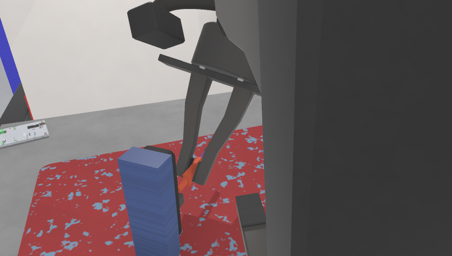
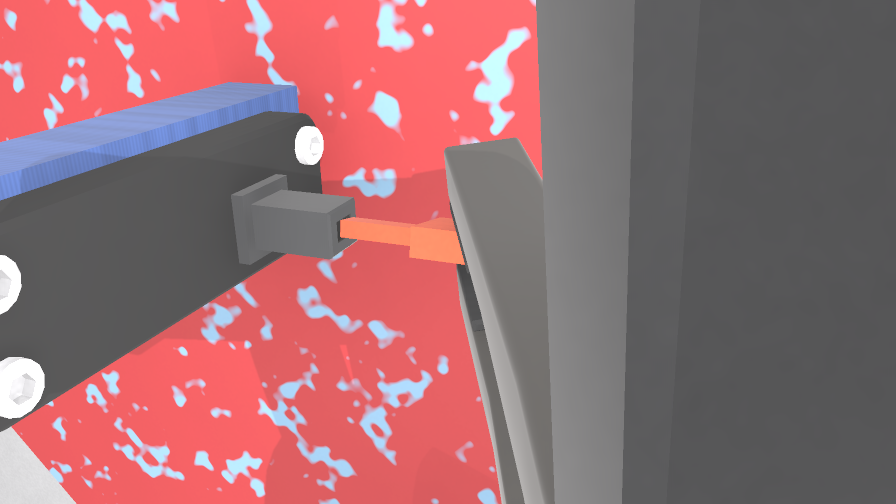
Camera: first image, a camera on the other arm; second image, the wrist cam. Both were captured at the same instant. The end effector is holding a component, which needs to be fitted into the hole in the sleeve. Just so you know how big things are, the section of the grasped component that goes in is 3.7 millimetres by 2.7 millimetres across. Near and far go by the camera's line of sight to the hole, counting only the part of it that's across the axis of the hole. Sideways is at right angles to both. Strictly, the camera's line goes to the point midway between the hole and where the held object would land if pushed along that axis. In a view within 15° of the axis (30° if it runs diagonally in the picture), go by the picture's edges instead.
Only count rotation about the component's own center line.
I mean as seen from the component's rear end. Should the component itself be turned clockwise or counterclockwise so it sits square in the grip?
Counterclockwise
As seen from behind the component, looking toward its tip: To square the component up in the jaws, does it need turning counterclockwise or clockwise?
Counterclockwise
